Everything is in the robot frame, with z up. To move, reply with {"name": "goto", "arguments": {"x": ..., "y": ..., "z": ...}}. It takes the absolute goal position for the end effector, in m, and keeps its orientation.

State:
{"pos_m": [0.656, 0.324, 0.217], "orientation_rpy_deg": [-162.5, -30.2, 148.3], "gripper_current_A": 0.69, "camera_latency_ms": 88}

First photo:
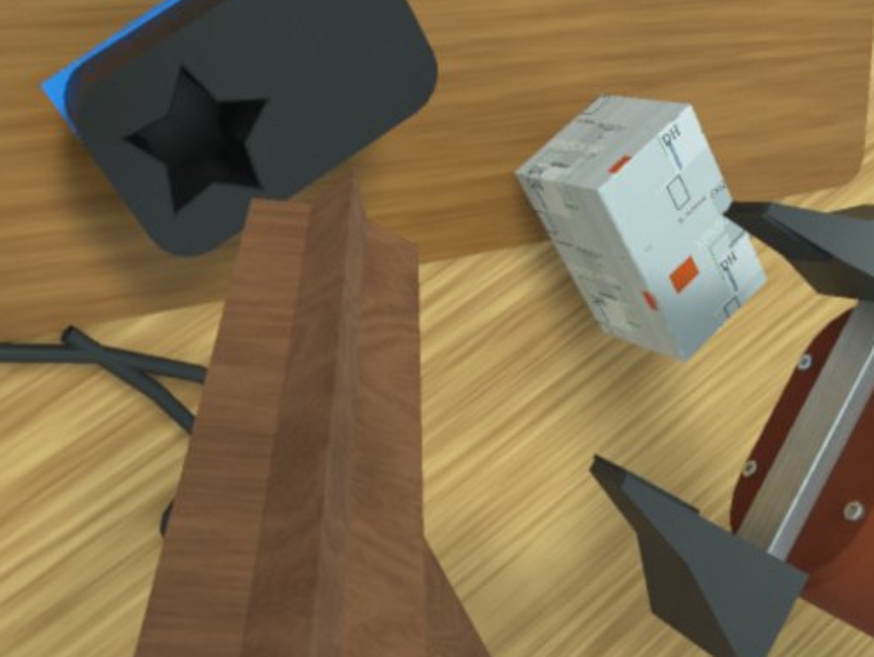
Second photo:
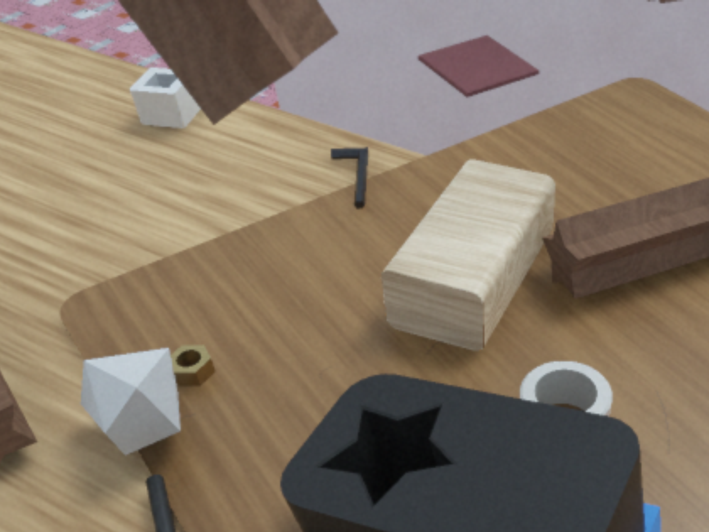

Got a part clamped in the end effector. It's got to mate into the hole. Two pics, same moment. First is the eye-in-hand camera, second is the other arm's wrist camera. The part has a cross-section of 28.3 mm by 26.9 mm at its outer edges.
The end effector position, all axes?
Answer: [0.656, 0.324, 0.217]
